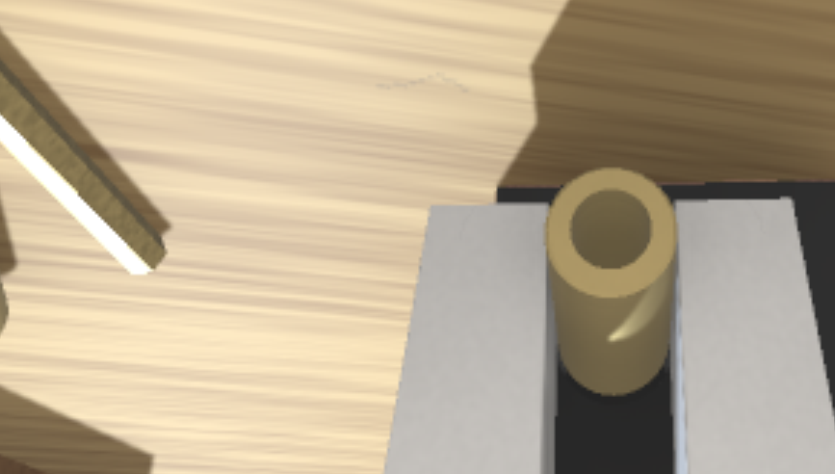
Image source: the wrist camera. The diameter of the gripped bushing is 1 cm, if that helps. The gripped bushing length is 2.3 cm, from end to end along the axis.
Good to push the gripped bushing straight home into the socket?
Yes. It's lined up and straight, so guide it straight in.
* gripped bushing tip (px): (613, 335)
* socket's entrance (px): (615, 341)
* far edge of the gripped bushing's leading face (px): (613, 279)
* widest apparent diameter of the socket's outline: 123 px
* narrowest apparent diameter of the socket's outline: 117 px
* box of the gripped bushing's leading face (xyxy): [558, 279, 669, 394]
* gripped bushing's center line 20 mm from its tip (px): (611, 246)
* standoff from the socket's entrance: 1 mm
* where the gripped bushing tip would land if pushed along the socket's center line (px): (614, 340)
